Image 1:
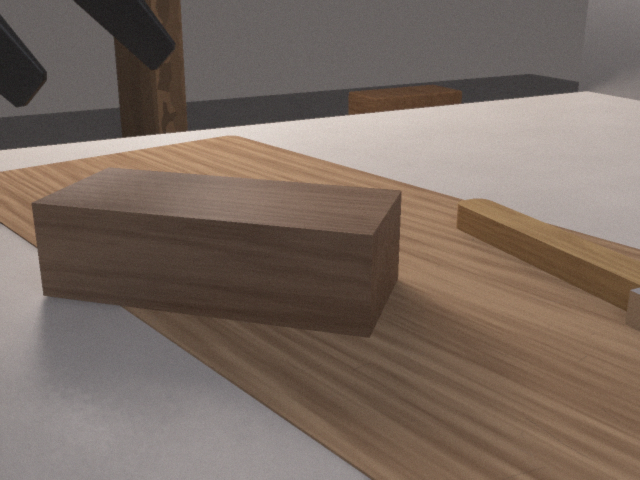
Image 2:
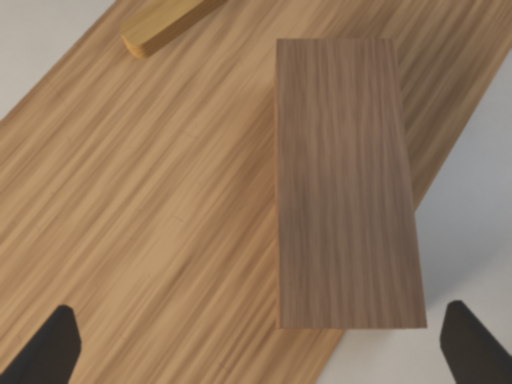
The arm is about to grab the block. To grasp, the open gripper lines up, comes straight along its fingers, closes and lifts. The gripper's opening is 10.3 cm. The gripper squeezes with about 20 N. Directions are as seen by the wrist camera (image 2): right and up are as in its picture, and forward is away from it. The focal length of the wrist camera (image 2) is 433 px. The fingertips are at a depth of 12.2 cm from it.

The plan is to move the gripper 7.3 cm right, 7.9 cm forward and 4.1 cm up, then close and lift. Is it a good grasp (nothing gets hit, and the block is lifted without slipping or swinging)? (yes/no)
no

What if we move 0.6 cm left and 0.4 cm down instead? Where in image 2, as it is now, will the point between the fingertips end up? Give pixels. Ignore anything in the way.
(239, 339)

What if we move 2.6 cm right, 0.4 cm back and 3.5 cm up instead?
(355, 200)
